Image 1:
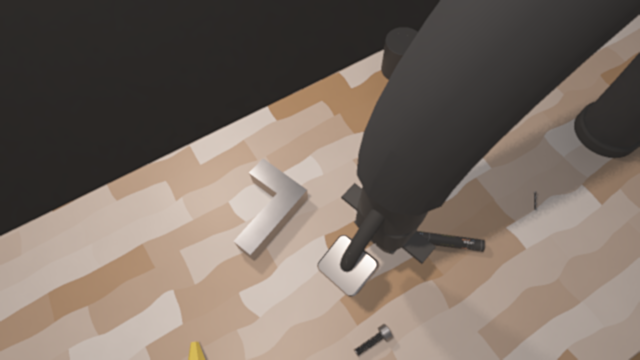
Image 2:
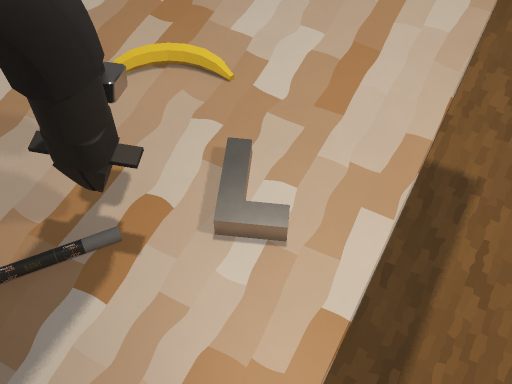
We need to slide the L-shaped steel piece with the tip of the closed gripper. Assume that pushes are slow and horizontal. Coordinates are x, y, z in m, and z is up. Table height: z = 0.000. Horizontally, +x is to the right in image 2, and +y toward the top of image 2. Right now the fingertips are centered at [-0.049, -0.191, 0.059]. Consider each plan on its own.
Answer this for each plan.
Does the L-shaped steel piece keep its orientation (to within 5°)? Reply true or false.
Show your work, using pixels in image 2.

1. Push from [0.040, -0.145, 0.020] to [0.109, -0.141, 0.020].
Center of mass: [243, 196]
Path: [191, 172] to [253, 169]
Looking along the push, its line passes 0.032 m left of the center of mass.
Pushing on the left turns it clockwise.
Answer: false

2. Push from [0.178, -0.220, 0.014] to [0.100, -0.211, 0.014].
Center of mass: [243, 196]
Path: [318, 233] to [244, 226]
Looking along the push, its line passes 0.037 m left of the center of mass.
Pushing on the left turns it clockwise.
Answer: false

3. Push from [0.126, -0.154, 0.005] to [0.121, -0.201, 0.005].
Center of mass: [243, 196]
Path: [268, 186] to [263, 222]
Looking along the push, its line passes 0.026 m left of the center of mass.
Pushing on the left turns it clockwise.
Answer: false
